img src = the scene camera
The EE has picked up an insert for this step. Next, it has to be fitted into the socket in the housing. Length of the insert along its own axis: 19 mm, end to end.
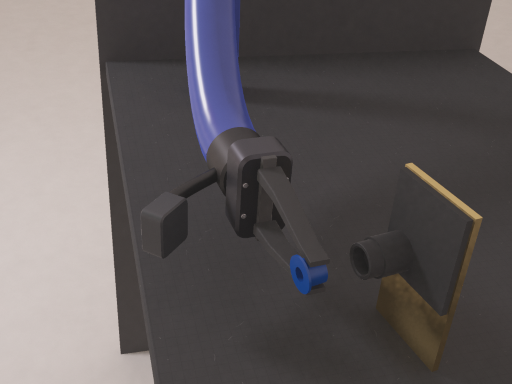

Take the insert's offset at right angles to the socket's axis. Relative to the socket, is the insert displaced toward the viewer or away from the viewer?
Toward the viewer
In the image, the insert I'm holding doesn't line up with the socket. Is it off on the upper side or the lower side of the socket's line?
upper
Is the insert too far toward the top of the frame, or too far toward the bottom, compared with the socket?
Too far toward the top
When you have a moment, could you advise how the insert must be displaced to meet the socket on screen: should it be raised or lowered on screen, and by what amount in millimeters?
Lowered, 3 mm
